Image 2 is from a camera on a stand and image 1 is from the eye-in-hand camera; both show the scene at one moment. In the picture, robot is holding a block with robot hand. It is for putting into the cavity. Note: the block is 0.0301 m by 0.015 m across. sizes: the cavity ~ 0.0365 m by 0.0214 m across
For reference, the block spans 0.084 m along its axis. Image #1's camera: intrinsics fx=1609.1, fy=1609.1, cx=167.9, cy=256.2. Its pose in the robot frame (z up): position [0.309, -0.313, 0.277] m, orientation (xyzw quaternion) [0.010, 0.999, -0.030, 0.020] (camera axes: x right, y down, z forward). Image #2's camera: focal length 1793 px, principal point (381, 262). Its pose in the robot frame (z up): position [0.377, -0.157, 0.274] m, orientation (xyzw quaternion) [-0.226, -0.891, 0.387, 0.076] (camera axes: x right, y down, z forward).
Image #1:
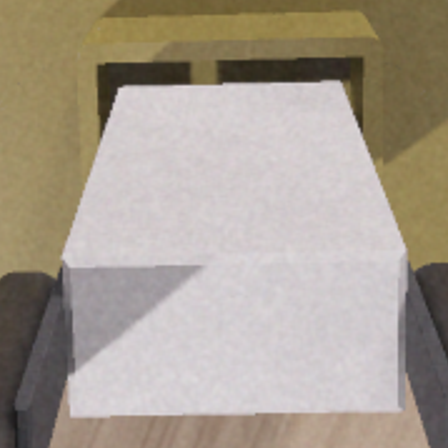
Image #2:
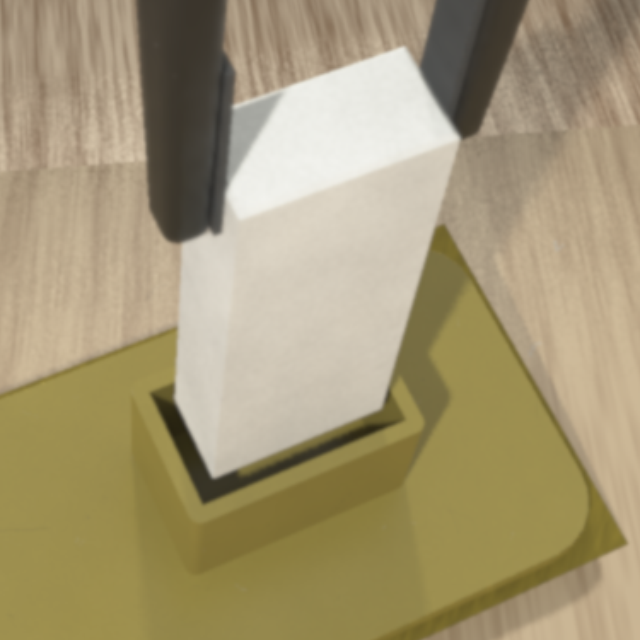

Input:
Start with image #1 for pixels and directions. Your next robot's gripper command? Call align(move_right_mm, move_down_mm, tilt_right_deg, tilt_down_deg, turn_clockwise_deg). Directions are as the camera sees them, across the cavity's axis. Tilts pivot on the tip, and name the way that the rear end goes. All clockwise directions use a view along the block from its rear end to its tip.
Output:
align(0.0, 0.0, 0, 0, 0)
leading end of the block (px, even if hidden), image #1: (230, 137)
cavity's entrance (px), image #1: (230, 136)
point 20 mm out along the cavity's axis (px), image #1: (231, 170)
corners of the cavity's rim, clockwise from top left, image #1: (95, 63), (363, 56), (363, 208), (102, 214)
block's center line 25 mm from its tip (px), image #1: (231, 180)
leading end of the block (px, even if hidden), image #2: (278, 405)
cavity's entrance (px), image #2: (278, 406)
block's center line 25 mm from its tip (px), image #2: (289, 338)
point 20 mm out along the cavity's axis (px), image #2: (287, 353)
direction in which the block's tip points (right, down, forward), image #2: [-0.12, 0.48, 0.87]
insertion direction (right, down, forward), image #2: [-0.12, 0.48, 0.87]
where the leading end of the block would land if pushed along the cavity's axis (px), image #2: (278, 406)
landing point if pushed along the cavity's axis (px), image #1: (230, 136)
